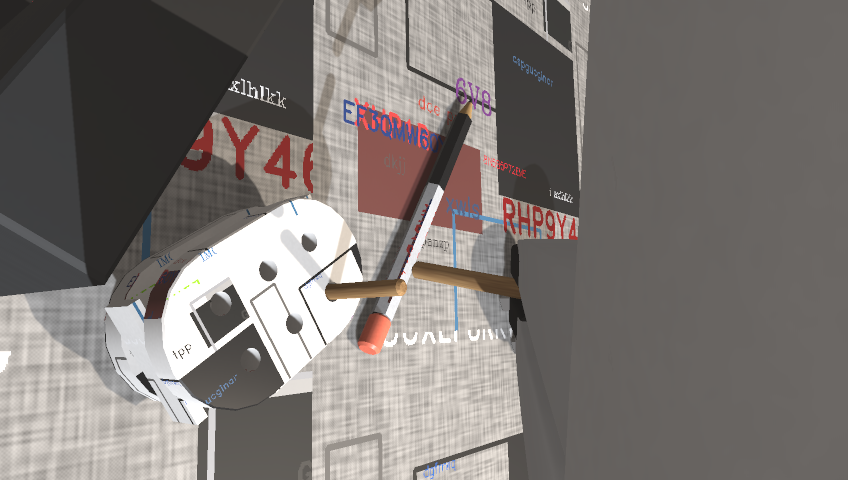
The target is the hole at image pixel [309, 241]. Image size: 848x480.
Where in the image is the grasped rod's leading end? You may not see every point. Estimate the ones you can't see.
(415, 269)
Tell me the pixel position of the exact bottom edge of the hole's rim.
(310, 251)
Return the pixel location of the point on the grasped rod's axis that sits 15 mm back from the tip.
(468, 279)
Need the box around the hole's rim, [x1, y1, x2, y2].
[301, 231, 317, 251]
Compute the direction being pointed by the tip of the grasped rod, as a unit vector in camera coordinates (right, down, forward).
[-0.80, -0.12, 0.58]
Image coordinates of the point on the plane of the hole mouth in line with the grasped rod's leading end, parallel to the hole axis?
(332, 276)
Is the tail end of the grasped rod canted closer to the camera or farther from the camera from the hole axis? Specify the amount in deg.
1° farther
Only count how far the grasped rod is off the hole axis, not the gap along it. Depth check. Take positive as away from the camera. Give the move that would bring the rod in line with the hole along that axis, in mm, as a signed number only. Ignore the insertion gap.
-6.8
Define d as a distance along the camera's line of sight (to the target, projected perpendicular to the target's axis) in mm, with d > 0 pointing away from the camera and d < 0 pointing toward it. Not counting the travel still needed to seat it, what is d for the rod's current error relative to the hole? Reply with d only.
6.8
